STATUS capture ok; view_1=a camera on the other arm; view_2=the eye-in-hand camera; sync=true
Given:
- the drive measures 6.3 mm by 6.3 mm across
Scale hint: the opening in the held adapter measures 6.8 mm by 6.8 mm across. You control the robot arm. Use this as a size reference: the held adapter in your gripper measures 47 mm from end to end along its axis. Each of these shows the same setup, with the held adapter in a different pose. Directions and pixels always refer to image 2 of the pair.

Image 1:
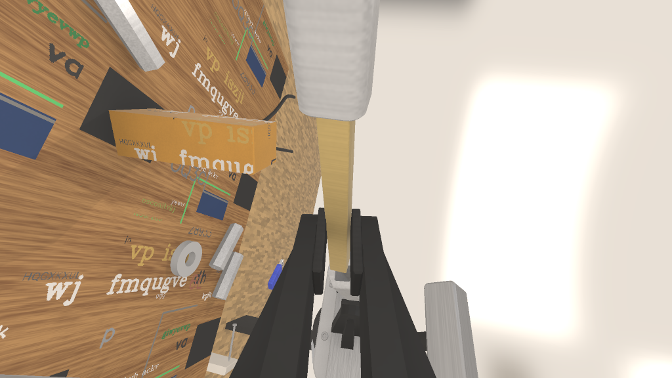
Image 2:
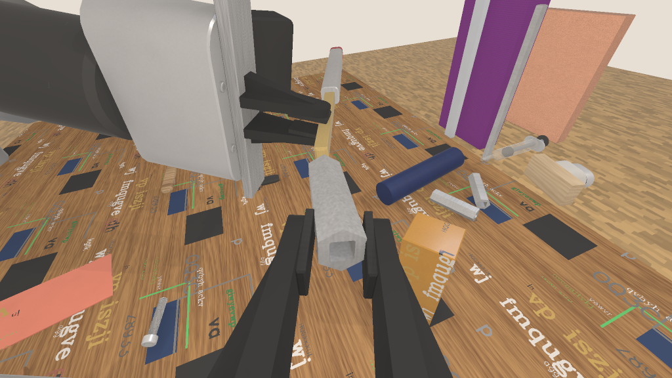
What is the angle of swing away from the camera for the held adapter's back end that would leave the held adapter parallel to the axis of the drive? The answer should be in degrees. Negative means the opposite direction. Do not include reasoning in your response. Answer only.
11
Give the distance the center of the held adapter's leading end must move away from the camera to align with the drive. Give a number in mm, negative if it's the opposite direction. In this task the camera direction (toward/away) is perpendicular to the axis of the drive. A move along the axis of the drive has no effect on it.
1
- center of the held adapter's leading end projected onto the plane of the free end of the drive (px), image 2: [326, 153]
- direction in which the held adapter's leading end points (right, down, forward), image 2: [-0.14, -0.50, 0.85]
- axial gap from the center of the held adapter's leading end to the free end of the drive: 13 mm

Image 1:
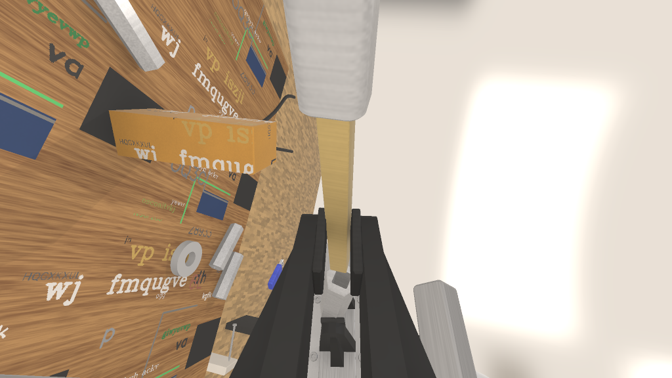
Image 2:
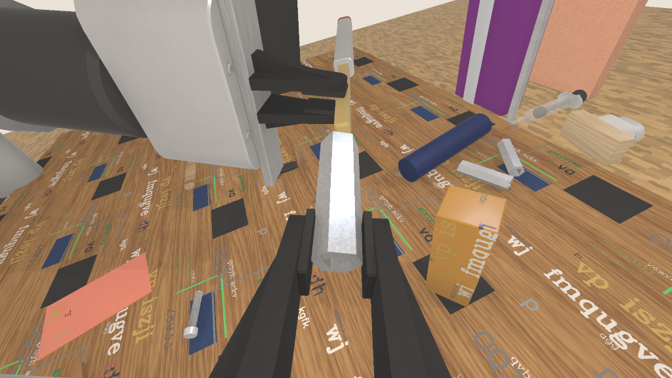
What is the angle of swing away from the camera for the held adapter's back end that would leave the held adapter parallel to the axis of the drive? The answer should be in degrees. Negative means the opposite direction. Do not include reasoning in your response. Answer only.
-7
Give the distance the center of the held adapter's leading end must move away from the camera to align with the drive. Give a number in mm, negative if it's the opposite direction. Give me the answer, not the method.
1
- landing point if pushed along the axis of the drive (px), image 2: [340, 129]
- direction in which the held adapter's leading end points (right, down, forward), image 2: [0.02, -0.78, 0.63]
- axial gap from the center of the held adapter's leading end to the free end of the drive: 11 mm

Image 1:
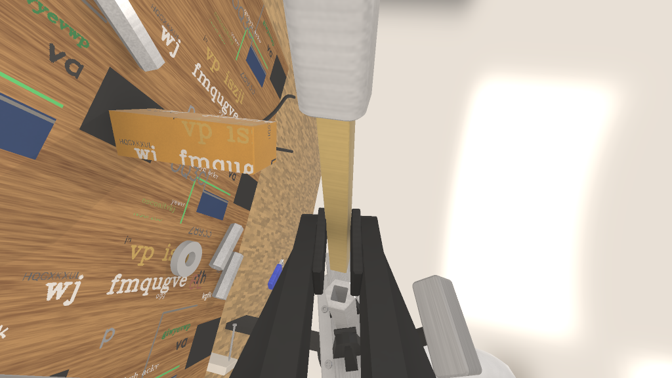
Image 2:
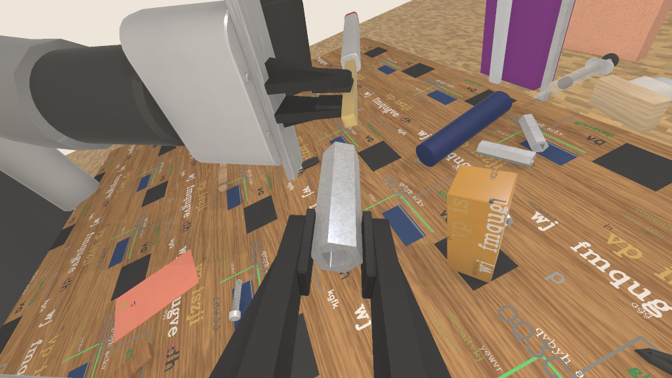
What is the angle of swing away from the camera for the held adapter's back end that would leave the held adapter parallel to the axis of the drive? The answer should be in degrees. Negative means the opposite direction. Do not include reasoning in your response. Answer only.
4
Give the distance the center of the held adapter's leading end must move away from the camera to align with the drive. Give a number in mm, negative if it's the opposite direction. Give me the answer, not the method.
-1
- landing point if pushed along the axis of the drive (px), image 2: [342, 123]
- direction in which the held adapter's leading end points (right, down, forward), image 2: [0.04, -0.66, 0.75]
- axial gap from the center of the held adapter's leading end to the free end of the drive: 24 mm

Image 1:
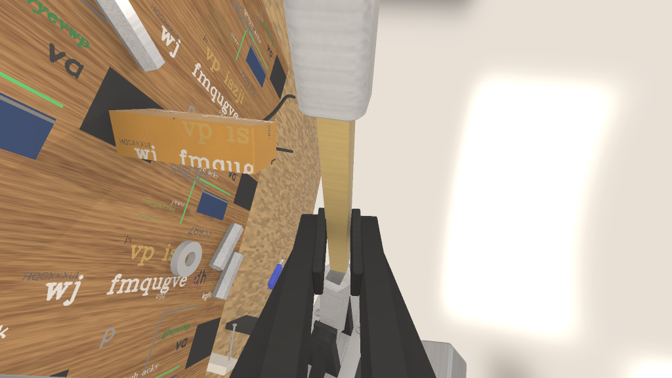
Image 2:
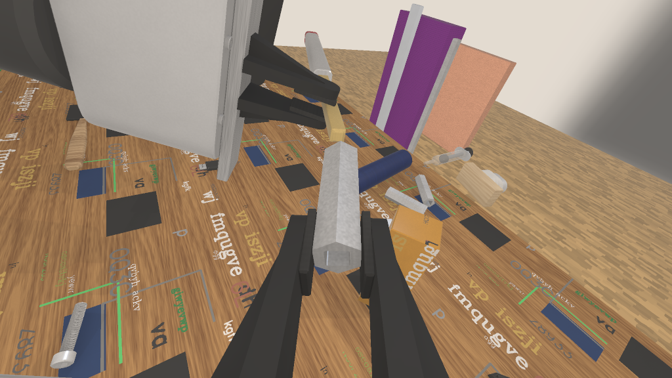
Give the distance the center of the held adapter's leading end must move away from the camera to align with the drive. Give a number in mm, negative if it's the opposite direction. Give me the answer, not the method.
-2
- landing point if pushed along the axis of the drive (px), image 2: [337, 140]
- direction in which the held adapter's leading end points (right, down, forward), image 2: [0.04, -0.66, 0.75]
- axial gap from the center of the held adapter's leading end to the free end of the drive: 12 mm
